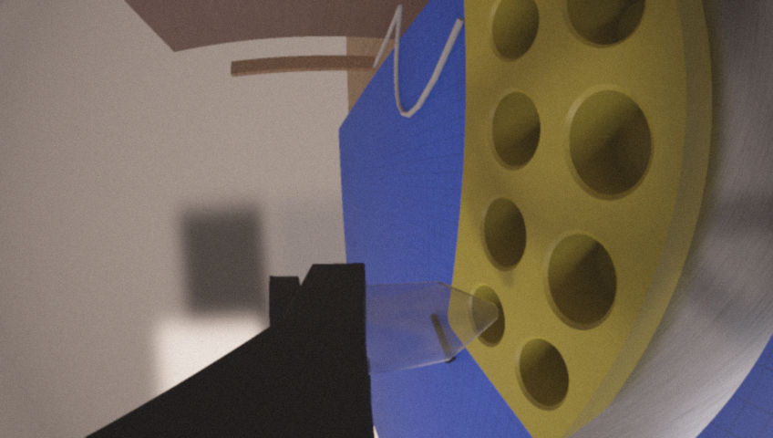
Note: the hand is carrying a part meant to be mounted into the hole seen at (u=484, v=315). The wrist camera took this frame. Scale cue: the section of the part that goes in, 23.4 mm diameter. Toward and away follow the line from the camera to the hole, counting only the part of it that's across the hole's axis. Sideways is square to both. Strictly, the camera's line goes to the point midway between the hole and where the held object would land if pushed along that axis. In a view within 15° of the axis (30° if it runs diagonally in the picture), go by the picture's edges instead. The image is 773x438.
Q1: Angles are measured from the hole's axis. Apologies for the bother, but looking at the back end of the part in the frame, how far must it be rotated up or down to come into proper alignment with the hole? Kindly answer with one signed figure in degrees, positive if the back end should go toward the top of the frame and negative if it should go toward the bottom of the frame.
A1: -4°
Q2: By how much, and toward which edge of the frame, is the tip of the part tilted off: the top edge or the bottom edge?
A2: 4° toward the bottom edge
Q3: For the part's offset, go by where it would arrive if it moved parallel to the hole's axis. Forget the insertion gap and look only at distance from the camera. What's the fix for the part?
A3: Move it away from the camera.
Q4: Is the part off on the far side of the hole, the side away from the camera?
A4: No
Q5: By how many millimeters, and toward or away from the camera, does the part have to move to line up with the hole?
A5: 21.9 mm away from the camera.
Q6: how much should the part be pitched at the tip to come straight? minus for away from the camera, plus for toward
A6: +9°
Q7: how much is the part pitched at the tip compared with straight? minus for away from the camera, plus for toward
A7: -9°
